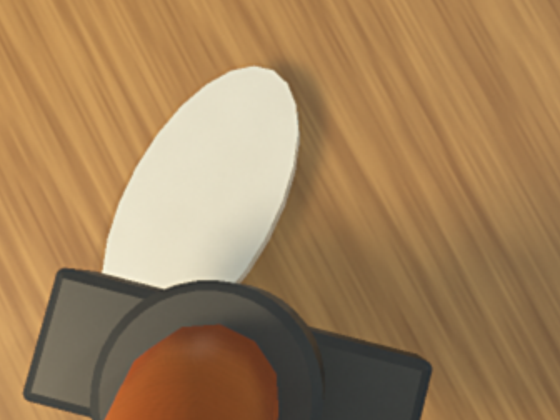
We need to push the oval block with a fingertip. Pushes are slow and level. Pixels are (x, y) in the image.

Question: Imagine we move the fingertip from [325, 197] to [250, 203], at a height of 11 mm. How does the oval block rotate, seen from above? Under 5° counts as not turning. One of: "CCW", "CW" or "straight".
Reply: straight
